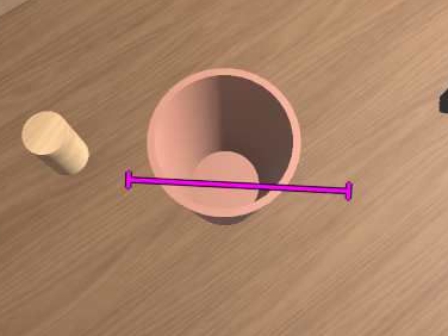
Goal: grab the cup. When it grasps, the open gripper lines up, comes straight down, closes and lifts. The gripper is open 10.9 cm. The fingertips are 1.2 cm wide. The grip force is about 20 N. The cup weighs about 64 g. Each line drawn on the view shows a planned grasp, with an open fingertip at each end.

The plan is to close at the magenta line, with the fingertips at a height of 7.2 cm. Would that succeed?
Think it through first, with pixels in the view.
Open fingertips: (128, 179) and (348, 191)
Way in: clear.
The fingers overlap it by 3.3 cm from their tips.
Width at the pads: 6.1 cm
Once gripped, the pads press on it about 20° from head-on.
Weight: about 64 g
Center of mass: (224, 166), 1.4 cm horizontally from the middle of where it's gripped
The pads can hold that.
Answer: Yes.
